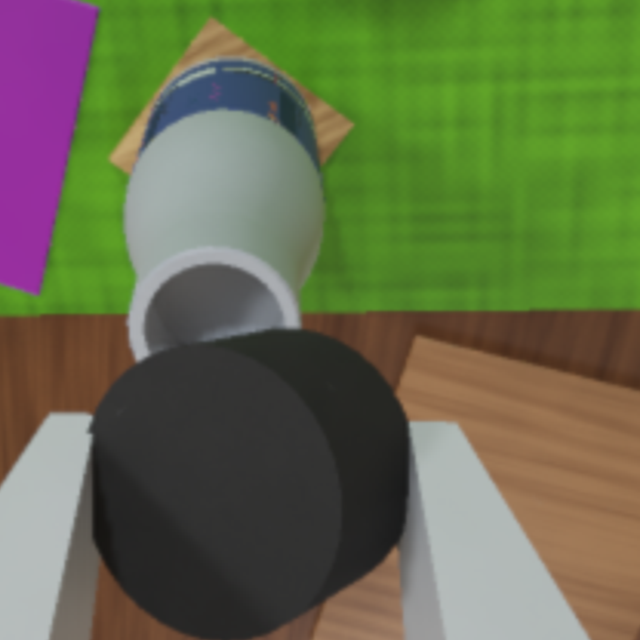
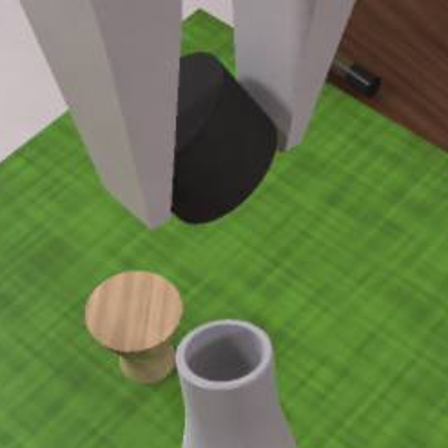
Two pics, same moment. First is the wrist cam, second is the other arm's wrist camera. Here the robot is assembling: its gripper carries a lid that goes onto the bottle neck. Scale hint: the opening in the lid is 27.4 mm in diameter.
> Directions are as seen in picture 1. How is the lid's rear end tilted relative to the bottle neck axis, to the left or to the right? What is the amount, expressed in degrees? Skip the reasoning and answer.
Left, 28 deg
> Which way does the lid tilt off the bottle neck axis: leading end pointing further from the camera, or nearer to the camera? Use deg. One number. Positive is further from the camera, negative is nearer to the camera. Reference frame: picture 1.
17
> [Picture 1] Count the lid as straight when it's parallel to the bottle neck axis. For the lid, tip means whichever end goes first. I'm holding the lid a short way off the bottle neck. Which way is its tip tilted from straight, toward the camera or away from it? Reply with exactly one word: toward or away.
away
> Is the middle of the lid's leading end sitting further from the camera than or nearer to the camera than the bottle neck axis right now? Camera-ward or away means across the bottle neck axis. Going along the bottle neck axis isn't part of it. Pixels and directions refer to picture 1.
Nearer
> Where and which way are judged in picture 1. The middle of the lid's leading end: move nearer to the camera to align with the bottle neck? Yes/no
No
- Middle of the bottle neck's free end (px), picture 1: [214, 330]
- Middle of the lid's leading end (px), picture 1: [292, 461]
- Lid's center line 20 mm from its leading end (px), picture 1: [206, 494]
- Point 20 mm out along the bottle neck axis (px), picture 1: [209, 387]
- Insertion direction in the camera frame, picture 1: [0.03, -0.47, 0.88]
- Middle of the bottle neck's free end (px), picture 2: [224, 352]
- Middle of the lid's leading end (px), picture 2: [223, 168]
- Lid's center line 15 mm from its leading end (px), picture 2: [182, 126]
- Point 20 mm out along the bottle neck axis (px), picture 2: [216, 297]
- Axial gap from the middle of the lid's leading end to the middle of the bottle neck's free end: 50.3 mm
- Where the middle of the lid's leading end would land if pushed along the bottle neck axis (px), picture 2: [241, 322]
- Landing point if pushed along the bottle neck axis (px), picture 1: [286, 299]
